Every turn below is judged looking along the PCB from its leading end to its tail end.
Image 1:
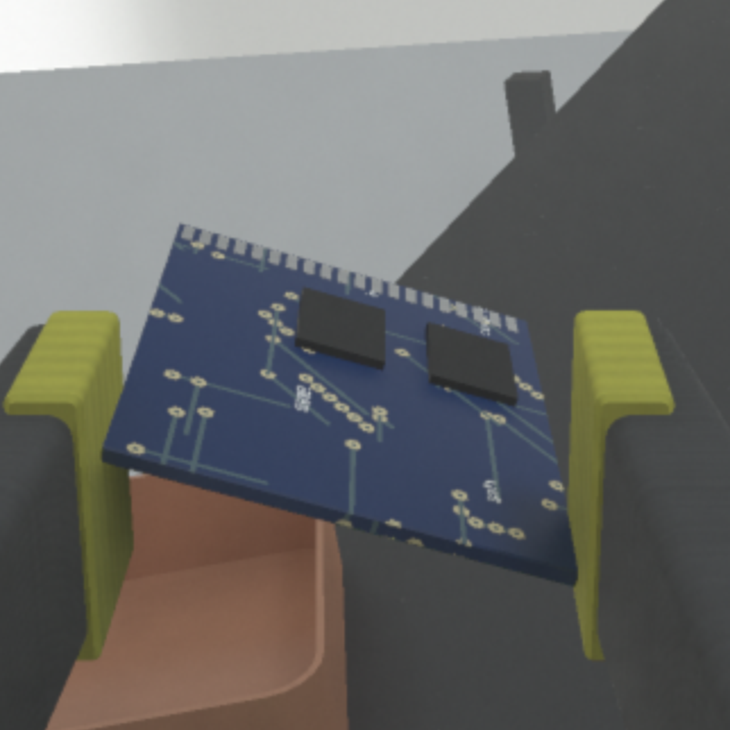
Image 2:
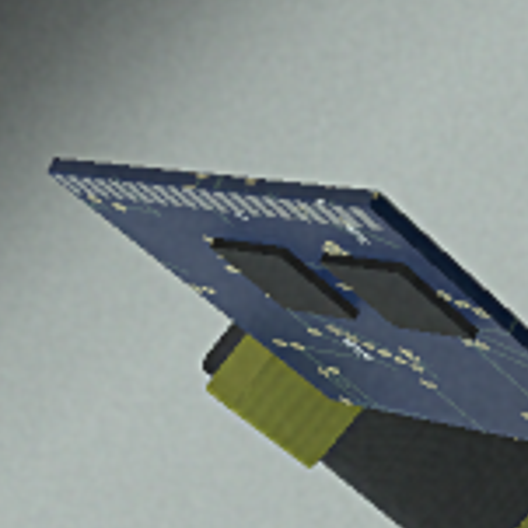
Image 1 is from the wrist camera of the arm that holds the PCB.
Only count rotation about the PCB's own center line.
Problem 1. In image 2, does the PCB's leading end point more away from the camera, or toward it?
toward
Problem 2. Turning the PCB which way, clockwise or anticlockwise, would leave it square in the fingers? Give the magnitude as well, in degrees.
18 degrees clockwise
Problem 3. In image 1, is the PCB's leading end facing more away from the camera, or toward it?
away
